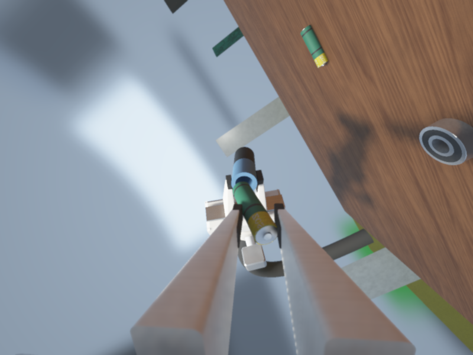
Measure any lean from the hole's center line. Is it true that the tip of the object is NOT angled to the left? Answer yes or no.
no

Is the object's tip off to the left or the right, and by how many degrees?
The left, 16.8°

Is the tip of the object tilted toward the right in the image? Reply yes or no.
no

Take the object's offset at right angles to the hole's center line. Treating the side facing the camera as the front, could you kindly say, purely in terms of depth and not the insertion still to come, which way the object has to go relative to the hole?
Toward the back

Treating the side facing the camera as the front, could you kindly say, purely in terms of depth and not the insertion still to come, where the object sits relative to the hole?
In front of it

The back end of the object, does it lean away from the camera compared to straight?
No

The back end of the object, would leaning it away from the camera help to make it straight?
Yes

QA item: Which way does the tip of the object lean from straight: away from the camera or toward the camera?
The tip leans 4.2° away from the camera.

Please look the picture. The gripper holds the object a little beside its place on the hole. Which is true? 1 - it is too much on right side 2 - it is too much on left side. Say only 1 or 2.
2

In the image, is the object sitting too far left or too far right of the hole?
Left
